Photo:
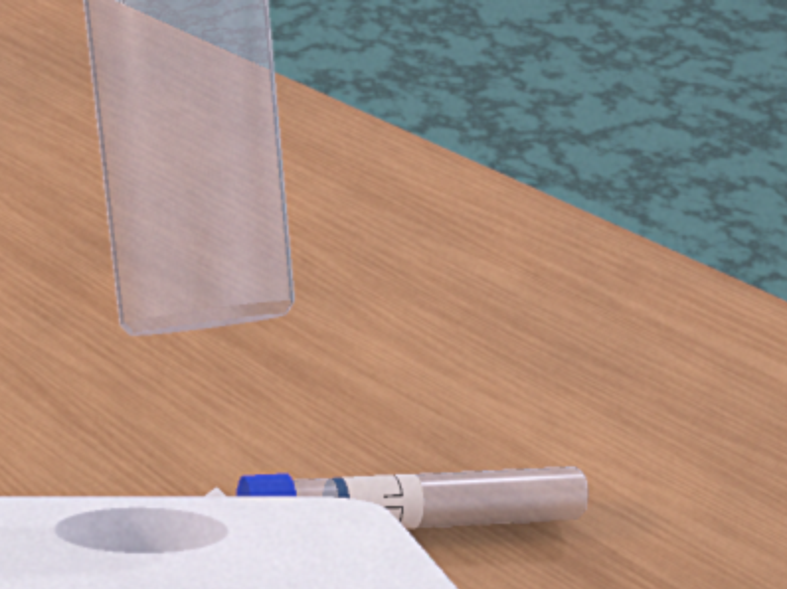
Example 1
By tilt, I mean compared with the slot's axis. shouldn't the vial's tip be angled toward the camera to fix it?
no

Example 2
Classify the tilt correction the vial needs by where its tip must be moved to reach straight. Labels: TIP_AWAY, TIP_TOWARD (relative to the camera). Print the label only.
TIP_AWAY

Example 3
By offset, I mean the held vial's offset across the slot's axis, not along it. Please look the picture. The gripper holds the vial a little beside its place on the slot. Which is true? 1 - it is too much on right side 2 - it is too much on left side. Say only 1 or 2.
1

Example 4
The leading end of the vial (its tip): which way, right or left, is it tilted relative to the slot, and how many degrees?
Right, 7.5°

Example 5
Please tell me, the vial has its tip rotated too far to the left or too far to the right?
Too far to the right.
